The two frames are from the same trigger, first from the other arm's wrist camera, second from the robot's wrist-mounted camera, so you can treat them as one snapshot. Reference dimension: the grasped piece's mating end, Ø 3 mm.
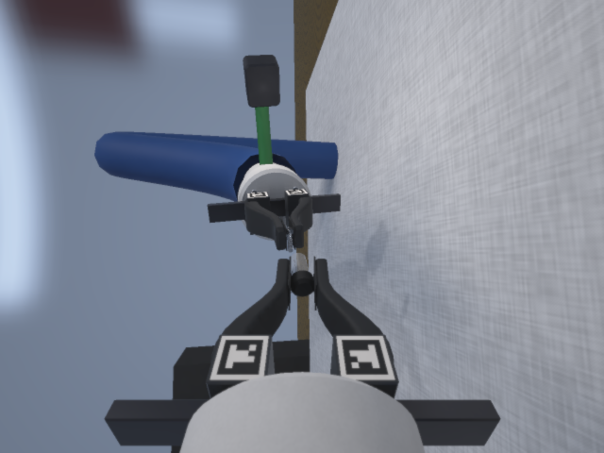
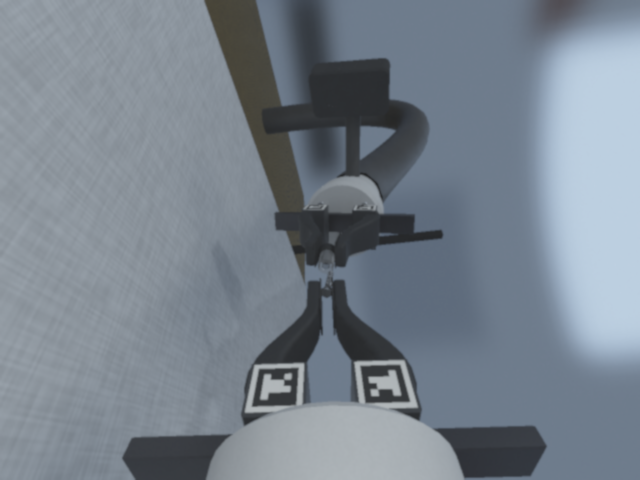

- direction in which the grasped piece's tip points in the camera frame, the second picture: [0.12, -0.31, 0.94]
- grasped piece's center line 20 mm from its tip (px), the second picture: (326, 291)
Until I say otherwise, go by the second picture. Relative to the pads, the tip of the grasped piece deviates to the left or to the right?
right
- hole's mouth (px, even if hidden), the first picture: (297, 259)
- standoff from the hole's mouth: 8.8 mm
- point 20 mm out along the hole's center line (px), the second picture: (323, 282)
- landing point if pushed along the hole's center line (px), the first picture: (292, 259)
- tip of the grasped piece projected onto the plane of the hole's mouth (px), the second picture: (331, 266)
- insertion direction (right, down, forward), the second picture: [0.07, -0.31, 0.95]
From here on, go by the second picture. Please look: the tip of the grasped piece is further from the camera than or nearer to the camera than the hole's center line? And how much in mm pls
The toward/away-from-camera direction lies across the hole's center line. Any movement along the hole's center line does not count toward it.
nearer, 0.4 mm
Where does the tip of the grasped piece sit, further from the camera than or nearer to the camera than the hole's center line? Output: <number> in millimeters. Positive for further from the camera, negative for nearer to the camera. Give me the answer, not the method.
-0.4
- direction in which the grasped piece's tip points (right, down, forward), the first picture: [0.08, 0.50, -0.86]
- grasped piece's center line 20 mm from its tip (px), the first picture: (289, 231)
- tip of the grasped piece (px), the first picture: (290, 250)
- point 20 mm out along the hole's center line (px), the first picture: (293, 239)
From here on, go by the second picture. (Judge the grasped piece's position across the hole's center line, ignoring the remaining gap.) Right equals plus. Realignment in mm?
-3.0 mm
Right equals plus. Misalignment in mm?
3.0 mm
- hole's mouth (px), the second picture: (325, 266)
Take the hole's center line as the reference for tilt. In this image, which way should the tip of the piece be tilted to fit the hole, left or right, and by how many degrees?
Left, 3 degrees
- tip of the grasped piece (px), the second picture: (330, 273)
